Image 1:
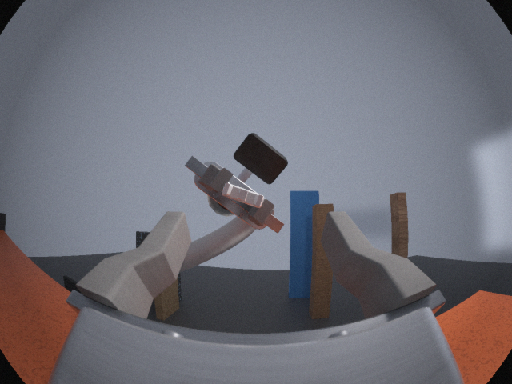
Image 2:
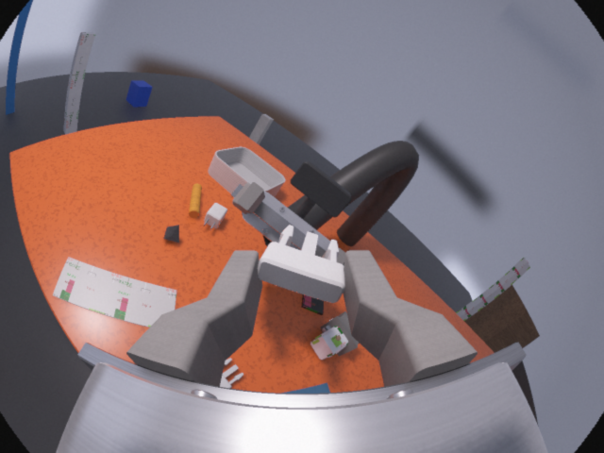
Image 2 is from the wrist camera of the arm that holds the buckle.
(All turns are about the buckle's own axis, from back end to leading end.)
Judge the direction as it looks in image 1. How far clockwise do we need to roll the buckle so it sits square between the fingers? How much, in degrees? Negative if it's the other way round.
17
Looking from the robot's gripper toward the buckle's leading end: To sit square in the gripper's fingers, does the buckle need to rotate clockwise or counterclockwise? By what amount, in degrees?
Counterclockwise, 17°
